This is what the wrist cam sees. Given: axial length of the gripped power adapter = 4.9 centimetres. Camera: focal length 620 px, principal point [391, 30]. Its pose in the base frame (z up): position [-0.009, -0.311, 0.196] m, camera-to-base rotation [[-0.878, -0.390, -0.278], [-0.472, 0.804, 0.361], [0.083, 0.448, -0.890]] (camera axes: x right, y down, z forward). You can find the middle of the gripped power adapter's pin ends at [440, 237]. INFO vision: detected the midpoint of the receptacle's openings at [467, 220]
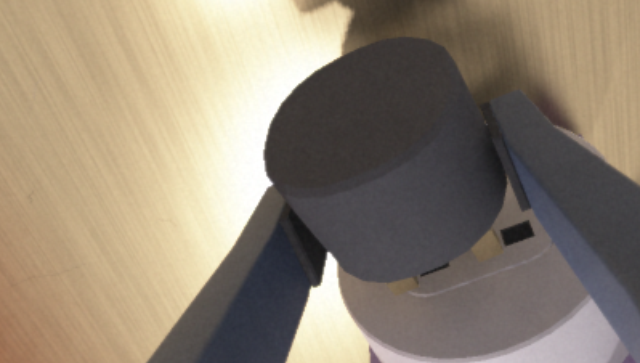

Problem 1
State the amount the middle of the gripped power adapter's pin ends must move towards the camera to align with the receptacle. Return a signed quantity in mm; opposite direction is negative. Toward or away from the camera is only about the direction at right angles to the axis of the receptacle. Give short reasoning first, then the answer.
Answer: Tip at [440, 237], receptacle at [467, 220]
Gap along the axis ≈ 1.9 mm
Pushed straight in, it lands at [443, 242]
Its miss has a component of 8.1 px closer to the camera
Scale that way ≈ 2.89 px/mm
Offset = 8.1 / 2.89 = 2.8 mm
Final answer: -2.8
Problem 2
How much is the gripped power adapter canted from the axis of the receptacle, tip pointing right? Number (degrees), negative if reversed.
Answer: 4
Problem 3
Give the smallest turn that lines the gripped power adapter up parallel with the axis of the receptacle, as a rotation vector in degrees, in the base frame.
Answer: [4, 4, -3]
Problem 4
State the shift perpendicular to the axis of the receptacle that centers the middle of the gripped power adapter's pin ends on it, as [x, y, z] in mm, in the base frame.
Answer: [-4.8, -5.8, -4.1]
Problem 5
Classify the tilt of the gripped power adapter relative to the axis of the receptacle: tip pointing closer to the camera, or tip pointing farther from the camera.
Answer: Farther
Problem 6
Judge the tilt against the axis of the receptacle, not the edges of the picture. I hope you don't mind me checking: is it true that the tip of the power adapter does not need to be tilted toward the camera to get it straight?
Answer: No
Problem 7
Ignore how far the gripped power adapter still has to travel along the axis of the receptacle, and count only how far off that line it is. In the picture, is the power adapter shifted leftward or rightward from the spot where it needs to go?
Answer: It's shifted leftward.
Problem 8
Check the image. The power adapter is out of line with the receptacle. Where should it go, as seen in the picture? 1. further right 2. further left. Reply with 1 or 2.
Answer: 1
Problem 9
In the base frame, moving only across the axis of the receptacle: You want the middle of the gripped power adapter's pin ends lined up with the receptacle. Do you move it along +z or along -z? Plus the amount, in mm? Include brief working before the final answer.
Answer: Move right ≈ 8.1 mm, along [-0.63, -0.76, -0.17]
Move farther from the camera ≈ 2.8 mm, along [0.11, 0.13, -0.99]
z: 8.1 × -0.17 + 2.8 × -0.99 = -4.1 mm
Final answer: 4.1 mm -z
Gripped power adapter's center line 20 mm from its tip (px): [409, 189]
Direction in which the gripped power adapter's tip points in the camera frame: [0.41, 0.74, 0.52]
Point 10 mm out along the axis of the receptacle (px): [454, 193]
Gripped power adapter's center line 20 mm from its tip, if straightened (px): [412, 181]
